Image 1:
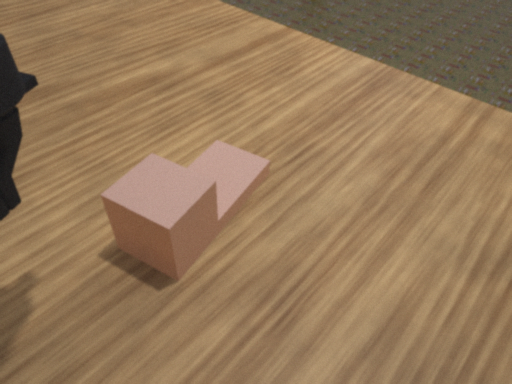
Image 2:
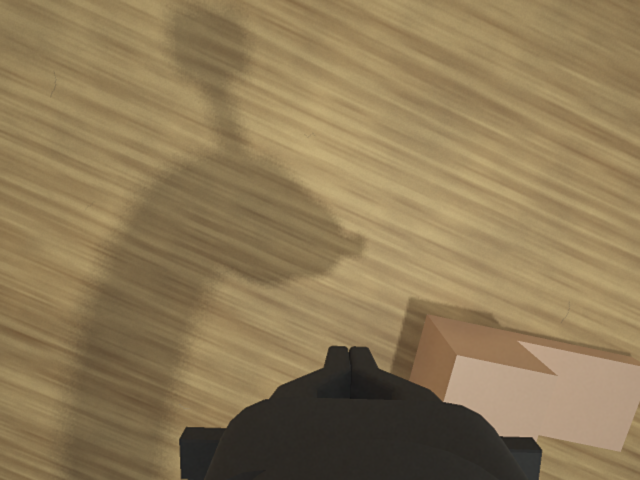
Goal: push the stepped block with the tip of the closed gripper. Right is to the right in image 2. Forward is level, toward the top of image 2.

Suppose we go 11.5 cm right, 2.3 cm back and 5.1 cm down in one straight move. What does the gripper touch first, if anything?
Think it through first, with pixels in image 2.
Path of the gripper's tip: (348, 369) to (562, 364)
Height above the table: 9.8 cm to 4.7 cm
After 10.1 cm, a finger hits the stepped block at (528, 383).
Answer: The stepped block
